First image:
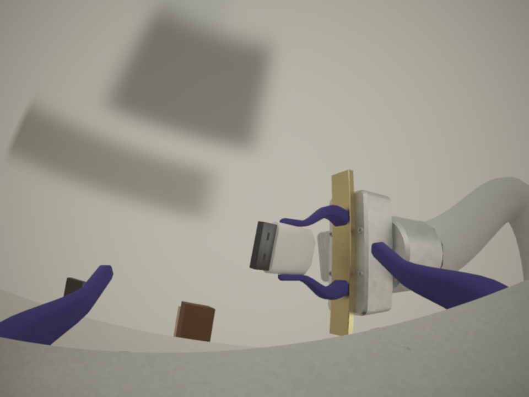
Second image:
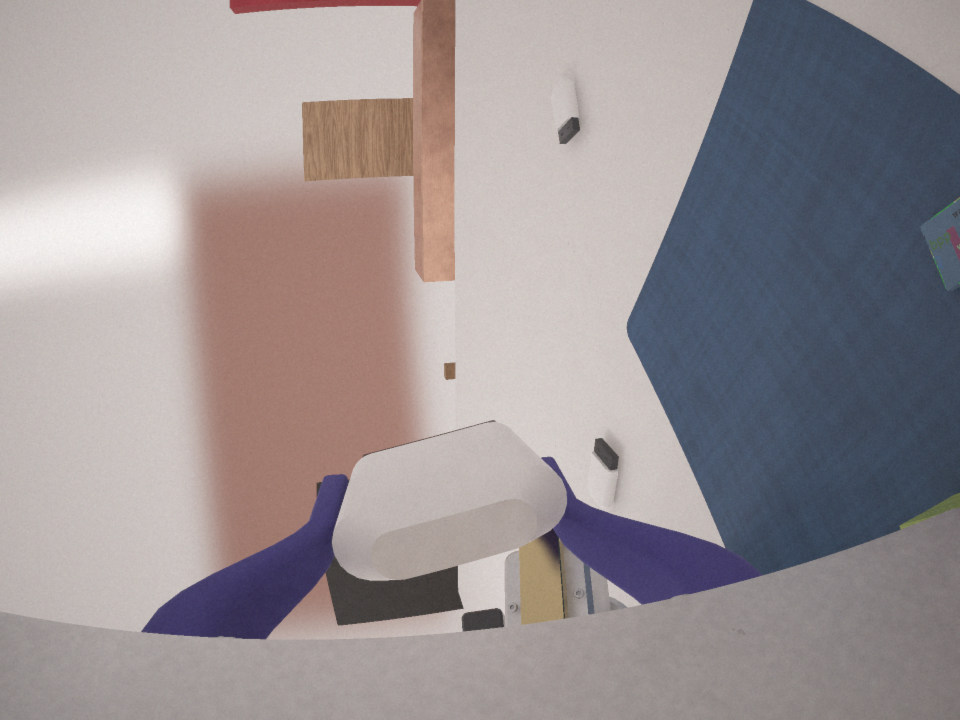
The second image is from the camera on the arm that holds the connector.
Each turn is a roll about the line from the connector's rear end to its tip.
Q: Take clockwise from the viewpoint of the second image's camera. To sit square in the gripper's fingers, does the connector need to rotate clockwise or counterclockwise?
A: Clockwise

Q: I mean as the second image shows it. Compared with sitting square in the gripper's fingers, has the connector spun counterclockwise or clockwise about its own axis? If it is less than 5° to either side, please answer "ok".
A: Counterclockwise

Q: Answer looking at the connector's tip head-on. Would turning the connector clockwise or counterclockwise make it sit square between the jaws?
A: Counterclockwise

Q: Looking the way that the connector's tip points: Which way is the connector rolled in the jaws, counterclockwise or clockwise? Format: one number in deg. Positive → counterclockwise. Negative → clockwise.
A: 10.1
